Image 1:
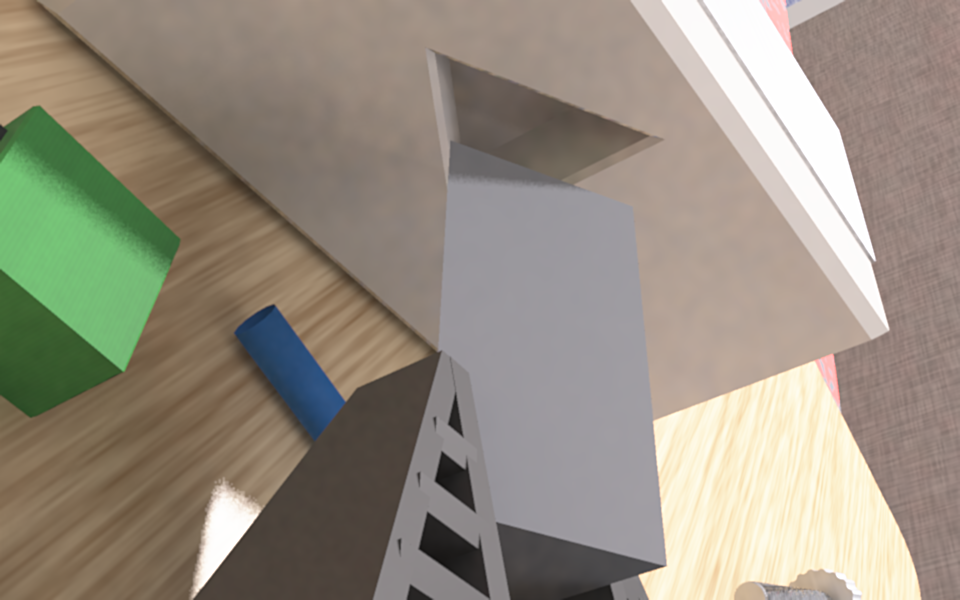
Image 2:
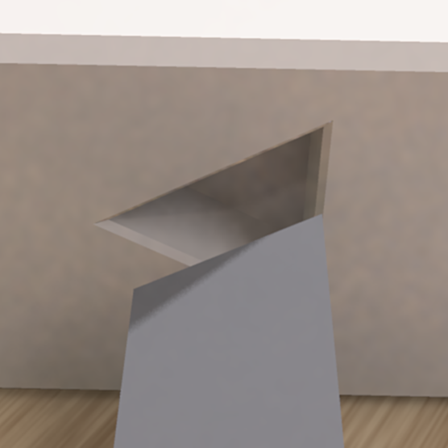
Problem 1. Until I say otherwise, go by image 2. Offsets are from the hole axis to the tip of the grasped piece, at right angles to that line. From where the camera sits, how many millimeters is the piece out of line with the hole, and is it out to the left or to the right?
1 mm, to the right
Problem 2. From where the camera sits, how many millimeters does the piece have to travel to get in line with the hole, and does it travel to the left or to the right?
1 mm, to the left
